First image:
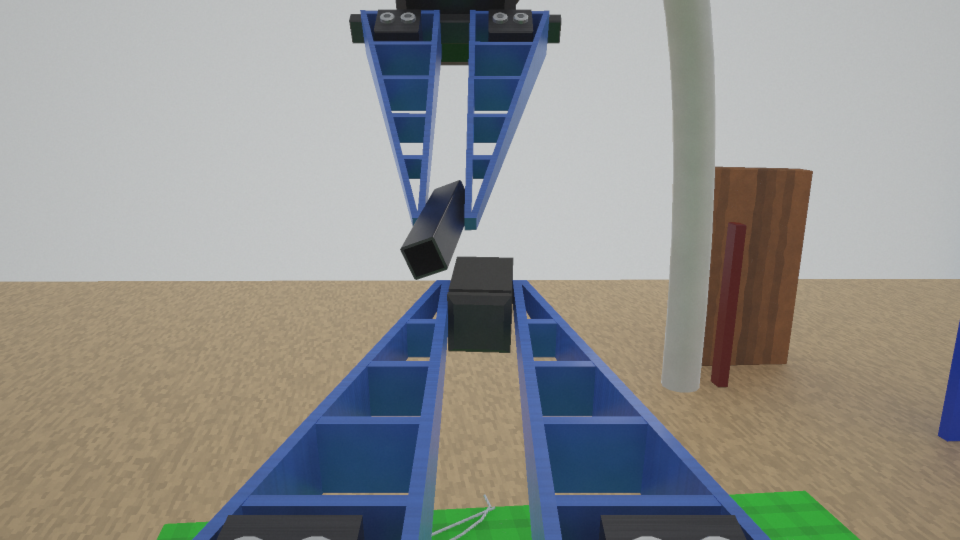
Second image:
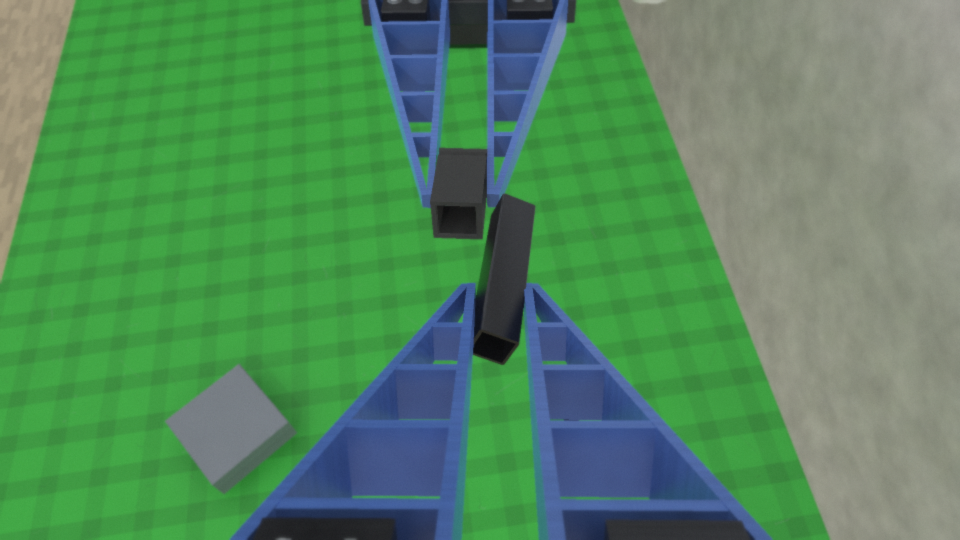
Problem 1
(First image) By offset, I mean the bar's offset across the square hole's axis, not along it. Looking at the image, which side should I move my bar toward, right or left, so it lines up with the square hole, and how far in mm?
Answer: Right, 17.1 mm

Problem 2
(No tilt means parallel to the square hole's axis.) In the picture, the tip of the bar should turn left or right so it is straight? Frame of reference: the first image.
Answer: right

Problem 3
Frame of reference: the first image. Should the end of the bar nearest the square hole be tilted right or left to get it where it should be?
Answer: right

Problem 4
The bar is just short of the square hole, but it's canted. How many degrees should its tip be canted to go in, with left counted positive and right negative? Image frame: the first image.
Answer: -3°

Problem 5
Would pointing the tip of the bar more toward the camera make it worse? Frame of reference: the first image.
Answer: No

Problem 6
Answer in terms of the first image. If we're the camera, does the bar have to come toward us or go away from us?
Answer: away from us
